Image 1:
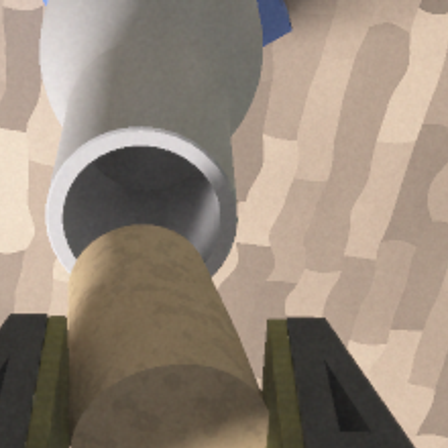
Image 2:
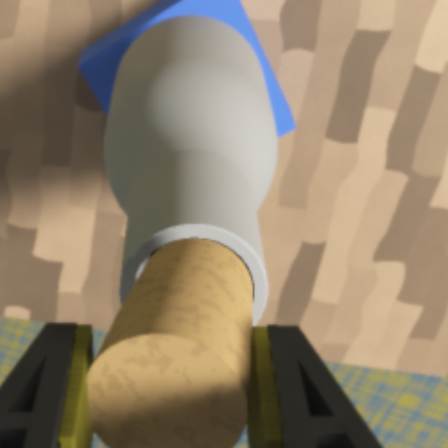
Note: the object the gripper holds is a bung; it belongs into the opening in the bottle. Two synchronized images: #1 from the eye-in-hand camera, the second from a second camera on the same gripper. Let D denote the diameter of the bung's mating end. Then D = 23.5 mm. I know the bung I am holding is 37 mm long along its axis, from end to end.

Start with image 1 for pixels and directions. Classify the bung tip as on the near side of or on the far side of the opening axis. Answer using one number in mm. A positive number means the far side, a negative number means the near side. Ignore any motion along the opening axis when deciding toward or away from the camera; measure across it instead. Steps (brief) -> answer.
Image 1: tip at (138, 288), opening at (141, 222)
Image 2: tip at (195, 291), opening at (193, 294)
Let g be the gap along the axis, d the offset away from image 1's camera, and s the offset to the right in image 1
s ≈ 0.1 mm
In image 1 it looks 9.5 mm out along the axis: 0.44 g + 0.9 d = 9.5
In image 2 it looks -0.5 mm out along the axis: 0.49 g - 0.87 d - 0.09 s = -0.5
Solving: g = 9.5 mm, d = 5.9 mm
So: 5.9
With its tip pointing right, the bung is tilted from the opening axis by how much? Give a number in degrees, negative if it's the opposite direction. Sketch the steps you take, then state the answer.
Tip at (138, 288)
30 mm back along its center line: (164, 412)
If it were straight, that would be at (131, 408)
The difference has a component of 33.7 px right
At about 7.92 px/mm, that's 33.7 / 7.92 = 4.3 mm
Its back end leans asin(4.3 / 30) = 8° that way, so its tip points left
So: -8
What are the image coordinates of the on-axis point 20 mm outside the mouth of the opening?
(137, 289)
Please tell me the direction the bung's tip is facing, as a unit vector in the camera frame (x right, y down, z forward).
[-0.11, -0.66, 0.74]
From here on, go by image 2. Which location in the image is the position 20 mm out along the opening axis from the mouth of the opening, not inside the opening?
(194, 350)
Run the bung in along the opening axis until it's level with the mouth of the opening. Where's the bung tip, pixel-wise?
(195, 267)
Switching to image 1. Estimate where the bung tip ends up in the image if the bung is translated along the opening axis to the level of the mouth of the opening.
(140, 257)
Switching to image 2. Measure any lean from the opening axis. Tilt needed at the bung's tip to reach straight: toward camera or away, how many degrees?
Toward, 2°
